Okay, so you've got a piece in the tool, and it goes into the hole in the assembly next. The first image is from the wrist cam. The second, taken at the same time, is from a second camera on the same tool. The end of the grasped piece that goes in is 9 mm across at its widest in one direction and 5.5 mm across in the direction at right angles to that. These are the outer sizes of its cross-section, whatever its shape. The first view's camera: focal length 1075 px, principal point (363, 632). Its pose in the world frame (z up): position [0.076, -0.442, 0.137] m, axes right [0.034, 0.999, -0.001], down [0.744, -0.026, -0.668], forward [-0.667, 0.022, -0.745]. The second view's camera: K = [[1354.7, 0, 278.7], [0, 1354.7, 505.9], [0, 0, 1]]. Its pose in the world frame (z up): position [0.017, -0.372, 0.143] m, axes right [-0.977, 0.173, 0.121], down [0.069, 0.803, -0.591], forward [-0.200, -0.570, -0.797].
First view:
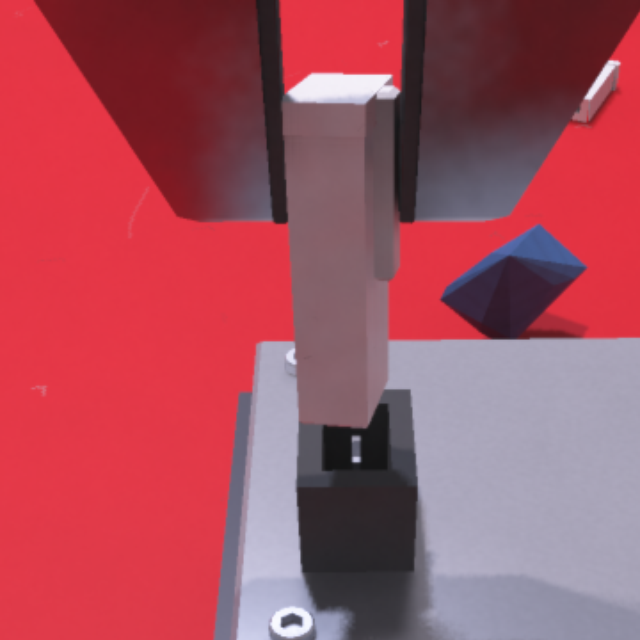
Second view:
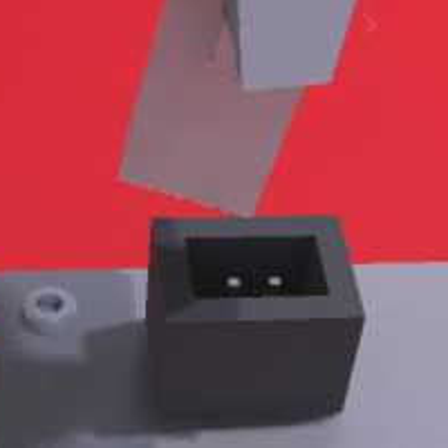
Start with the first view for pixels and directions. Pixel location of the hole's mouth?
(356, 435)

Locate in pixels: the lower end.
(345, 403)

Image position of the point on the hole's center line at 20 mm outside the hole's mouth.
(354, 224)

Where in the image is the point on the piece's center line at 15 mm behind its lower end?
(340, 212)

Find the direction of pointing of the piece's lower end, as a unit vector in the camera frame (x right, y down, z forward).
[0.01, 0.80, 0.59]

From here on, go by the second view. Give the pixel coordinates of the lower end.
(187, 176)

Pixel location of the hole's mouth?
(256, 266)

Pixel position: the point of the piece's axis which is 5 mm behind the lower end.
(208, 115)

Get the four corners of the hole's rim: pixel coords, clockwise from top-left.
(184, 237), (315, 235), (330, 295), (194, 299)

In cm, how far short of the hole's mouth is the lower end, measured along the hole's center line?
0.74 cm

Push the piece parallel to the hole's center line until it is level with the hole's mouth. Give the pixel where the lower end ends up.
(180, 259)

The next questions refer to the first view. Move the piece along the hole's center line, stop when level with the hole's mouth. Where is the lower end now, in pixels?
(346, 474)

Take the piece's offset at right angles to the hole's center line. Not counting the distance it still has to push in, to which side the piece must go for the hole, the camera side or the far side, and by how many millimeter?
To the far side, 5.3 mm.

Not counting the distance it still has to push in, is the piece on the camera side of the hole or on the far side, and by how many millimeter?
On the camera side, 5.3 mm.

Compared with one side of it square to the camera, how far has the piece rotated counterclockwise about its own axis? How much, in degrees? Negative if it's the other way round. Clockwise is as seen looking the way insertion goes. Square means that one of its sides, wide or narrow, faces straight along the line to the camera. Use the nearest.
-12.6

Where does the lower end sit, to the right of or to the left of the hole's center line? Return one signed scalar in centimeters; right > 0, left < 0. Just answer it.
-0.09

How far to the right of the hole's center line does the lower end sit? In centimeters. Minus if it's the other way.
-0.09

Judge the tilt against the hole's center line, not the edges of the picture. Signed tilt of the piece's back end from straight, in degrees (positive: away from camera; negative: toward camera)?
+11.7°

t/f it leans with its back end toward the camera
false

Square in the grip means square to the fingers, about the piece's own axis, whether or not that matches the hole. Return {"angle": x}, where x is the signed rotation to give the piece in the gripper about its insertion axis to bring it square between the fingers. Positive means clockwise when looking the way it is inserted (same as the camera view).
{"angle": -12.1}

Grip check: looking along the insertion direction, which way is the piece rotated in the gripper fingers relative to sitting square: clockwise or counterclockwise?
Clockwise

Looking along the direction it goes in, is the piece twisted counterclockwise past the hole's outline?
No.

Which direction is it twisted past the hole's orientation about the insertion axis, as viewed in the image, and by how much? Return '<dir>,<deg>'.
clockwise,12.0
